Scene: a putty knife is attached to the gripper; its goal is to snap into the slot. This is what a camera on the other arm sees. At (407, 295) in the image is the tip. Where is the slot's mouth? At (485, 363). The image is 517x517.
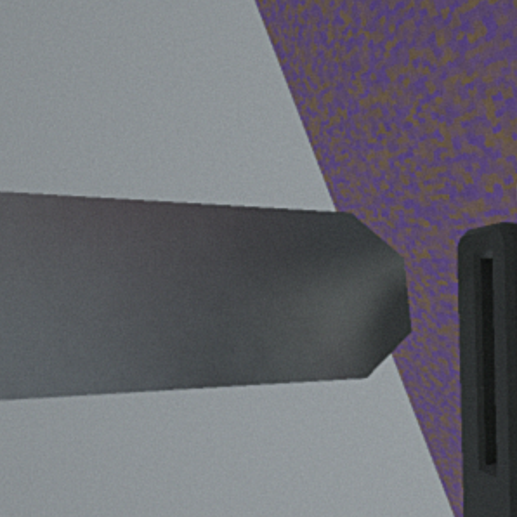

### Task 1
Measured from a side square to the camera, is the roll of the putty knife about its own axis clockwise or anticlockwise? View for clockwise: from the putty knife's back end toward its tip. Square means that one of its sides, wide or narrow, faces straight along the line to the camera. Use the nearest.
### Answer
anticlockwise
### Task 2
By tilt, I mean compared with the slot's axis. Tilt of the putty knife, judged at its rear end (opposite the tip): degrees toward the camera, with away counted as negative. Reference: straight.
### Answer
4°
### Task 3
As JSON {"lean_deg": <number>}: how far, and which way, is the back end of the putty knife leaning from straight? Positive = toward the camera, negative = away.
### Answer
{"lean_deg": 4}
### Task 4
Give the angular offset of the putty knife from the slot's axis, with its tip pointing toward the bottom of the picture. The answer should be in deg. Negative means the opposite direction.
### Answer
0
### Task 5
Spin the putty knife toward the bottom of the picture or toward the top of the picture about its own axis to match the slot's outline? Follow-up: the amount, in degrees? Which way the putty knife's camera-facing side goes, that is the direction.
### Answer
down, 13 deg
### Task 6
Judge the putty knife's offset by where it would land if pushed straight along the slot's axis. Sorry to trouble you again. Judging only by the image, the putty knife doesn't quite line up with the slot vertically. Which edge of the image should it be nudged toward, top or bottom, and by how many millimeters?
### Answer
Bottom, 10.6 mm
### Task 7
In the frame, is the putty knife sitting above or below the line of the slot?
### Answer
Above
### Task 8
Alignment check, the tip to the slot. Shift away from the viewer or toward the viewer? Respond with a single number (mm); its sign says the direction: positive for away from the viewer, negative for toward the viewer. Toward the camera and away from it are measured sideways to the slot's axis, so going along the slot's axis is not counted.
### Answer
-20.1
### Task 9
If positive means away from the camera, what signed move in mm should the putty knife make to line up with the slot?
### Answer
-20.1 mm
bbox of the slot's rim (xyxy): [475, 256, 494, 471]
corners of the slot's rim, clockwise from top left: (475, 258), (490, 256), (494, 471), (480, 465)
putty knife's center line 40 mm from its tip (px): (114, 294)
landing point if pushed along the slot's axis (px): (432, 294)
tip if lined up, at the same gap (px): (456, 365)
